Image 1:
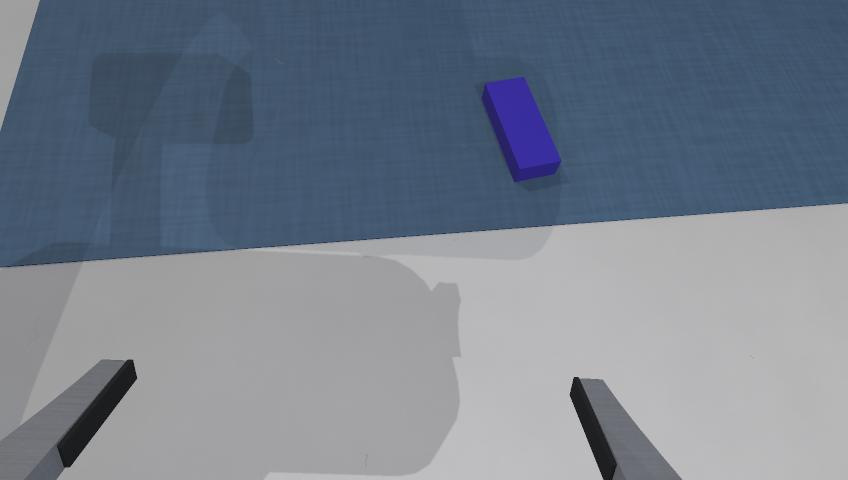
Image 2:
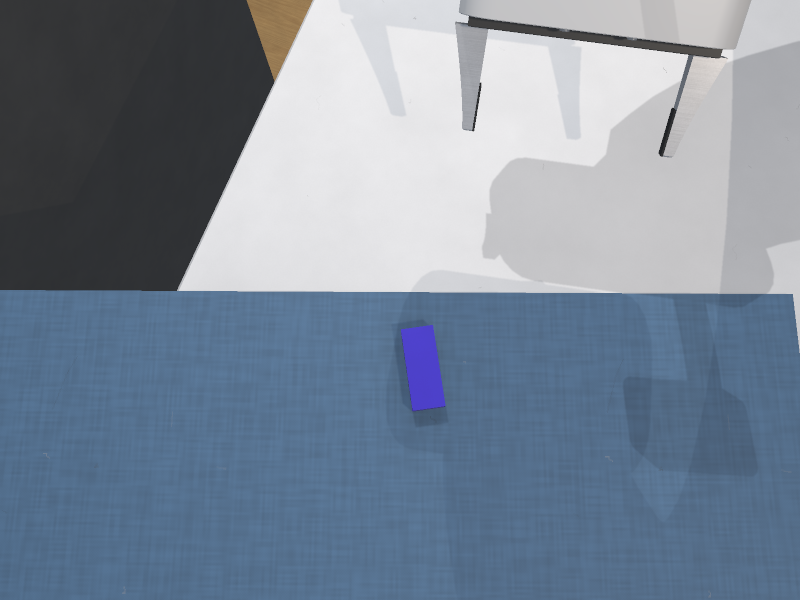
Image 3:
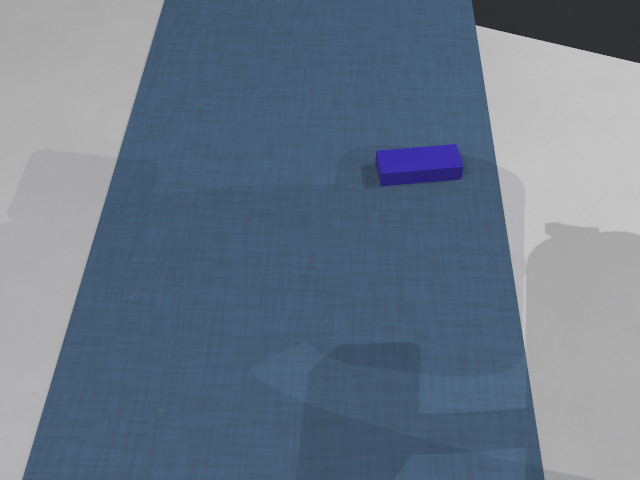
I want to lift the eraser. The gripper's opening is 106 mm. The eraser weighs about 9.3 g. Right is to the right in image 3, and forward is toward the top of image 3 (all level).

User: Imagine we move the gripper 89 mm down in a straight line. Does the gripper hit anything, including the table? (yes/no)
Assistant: yes
